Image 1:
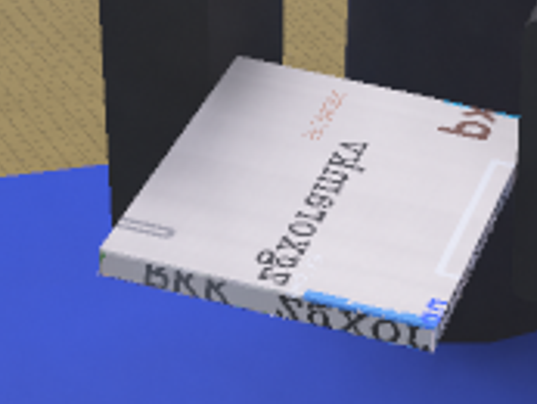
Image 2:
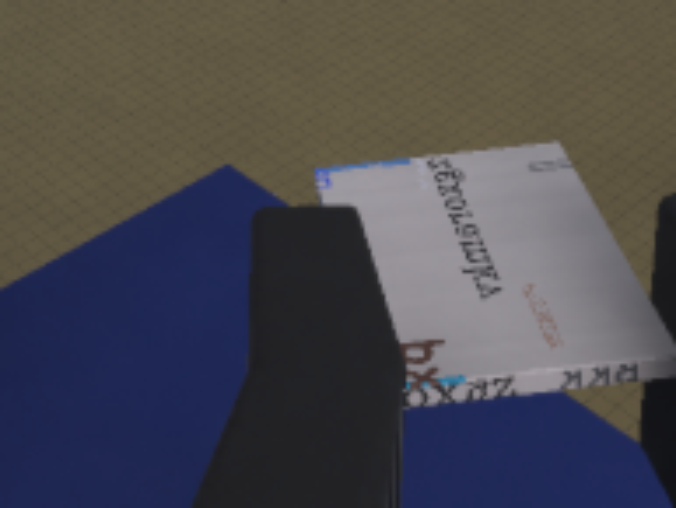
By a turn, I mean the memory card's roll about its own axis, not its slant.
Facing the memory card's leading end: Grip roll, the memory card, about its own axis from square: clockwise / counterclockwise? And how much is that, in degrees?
5° clockwise

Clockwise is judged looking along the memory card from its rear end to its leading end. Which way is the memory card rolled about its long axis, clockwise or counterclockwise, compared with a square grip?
Counterclockwise

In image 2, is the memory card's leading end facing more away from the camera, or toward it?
Away
